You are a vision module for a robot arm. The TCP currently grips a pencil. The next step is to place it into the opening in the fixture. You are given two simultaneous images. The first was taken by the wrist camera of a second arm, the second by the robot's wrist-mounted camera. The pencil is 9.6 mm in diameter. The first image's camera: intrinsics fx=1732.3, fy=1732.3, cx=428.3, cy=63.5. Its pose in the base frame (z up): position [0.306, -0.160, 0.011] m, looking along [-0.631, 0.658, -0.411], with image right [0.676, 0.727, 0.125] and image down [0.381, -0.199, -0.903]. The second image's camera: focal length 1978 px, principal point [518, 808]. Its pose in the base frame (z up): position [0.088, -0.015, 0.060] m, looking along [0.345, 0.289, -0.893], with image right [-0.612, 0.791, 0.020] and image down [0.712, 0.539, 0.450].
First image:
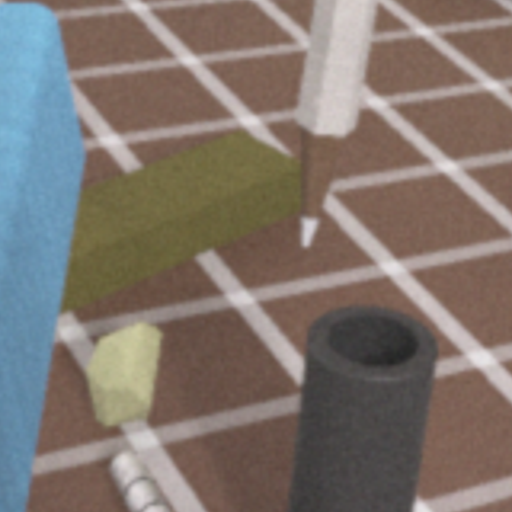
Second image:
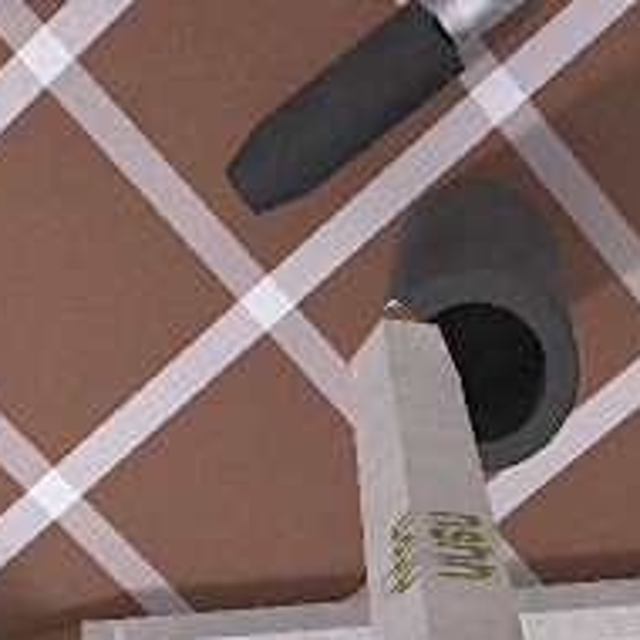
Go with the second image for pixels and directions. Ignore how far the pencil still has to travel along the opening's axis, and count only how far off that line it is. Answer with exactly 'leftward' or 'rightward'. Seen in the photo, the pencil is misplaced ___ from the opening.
leftward

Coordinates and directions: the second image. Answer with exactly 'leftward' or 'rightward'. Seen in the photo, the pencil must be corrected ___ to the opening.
rightward

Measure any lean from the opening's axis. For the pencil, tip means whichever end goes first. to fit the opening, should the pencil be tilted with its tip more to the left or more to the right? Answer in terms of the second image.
right

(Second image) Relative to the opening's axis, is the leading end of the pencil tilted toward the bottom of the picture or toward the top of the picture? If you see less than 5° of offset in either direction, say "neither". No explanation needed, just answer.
neither

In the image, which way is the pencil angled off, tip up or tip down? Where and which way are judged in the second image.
Tip up

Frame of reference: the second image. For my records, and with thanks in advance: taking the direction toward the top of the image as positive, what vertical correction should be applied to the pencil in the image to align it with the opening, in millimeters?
-12.0 mm
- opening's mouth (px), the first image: [373, 340]
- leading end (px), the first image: [305, 245]
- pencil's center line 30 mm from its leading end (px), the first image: [334, 74]
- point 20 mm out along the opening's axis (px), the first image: [386, 238]
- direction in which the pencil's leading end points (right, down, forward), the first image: [-0.17, 0.92, 0.34]
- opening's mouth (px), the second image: [476, 374]
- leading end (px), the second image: [393, 305]
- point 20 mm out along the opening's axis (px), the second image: [476, 425]
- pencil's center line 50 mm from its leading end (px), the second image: [422, 478]
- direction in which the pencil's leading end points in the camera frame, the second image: [-0.10, -0.48, 0.87]
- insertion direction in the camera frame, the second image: [-0.02, -0.45, 0.89]
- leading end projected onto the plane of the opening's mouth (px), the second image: [400, 261]
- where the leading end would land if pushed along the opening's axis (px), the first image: [293, 351]

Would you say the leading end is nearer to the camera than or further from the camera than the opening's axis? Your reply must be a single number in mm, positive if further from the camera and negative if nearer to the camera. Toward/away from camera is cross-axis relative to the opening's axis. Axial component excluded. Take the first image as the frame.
-6.1
